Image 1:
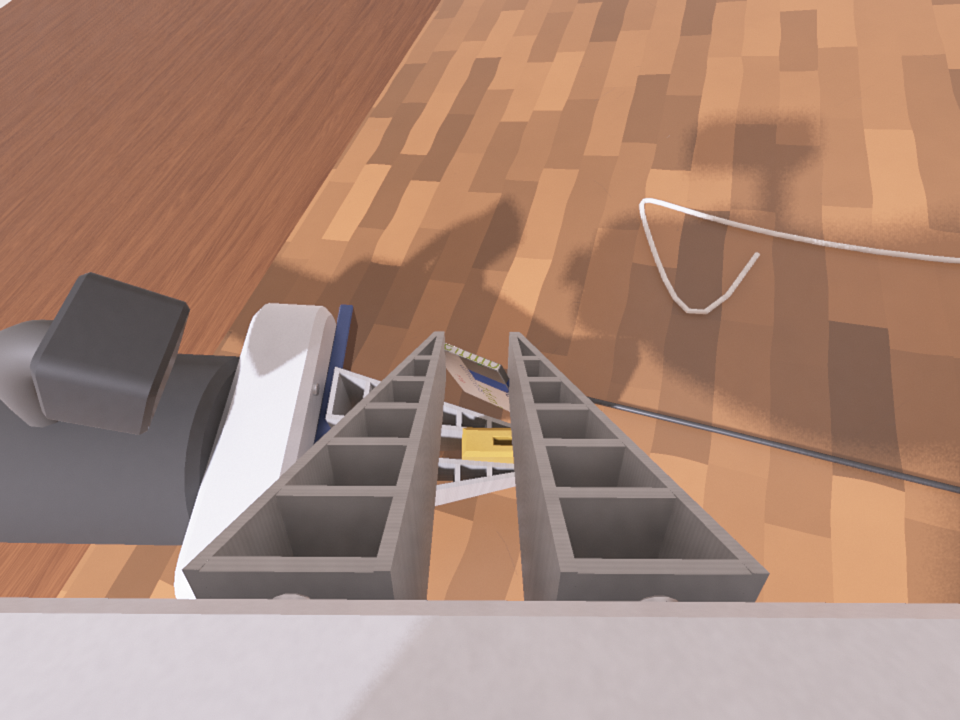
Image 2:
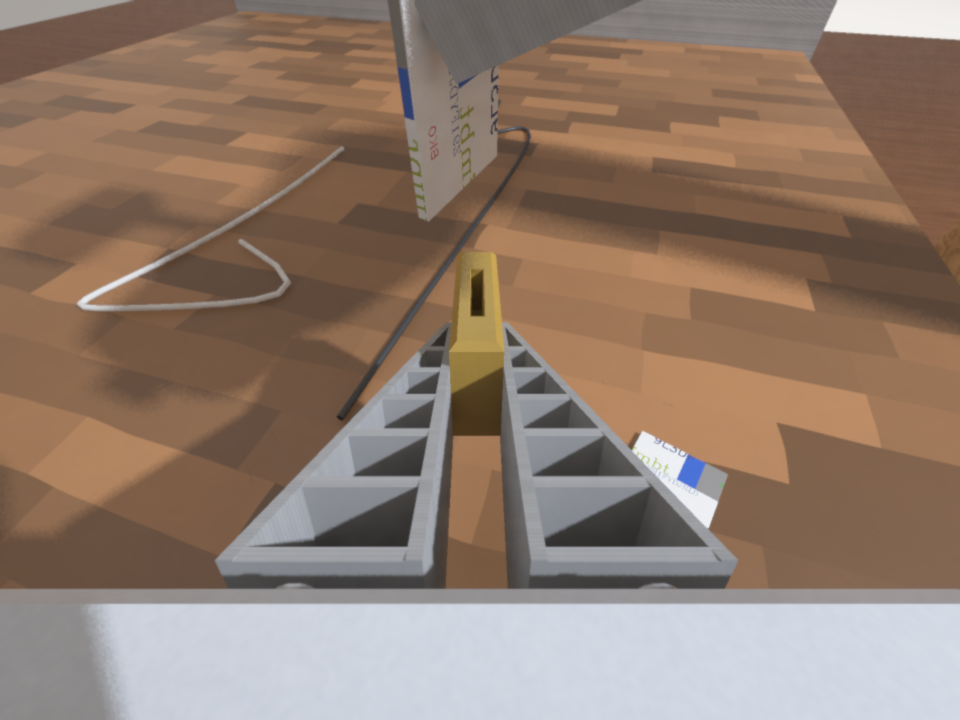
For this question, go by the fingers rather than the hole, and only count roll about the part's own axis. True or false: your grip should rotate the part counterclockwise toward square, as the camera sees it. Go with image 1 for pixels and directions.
True

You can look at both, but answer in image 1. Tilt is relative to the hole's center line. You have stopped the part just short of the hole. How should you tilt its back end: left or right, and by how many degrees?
Right, 18°

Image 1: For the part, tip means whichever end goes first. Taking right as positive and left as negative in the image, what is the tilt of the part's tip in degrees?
18°

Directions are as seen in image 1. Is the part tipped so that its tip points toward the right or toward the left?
Its tip points toward the right.

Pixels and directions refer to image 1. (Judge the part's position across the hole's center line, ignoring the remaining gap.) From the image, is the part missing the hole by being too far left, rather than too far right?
Yes

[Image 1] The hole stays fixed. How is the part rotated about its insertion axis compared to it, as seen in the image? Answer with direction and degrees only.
clockwise 31 degrees
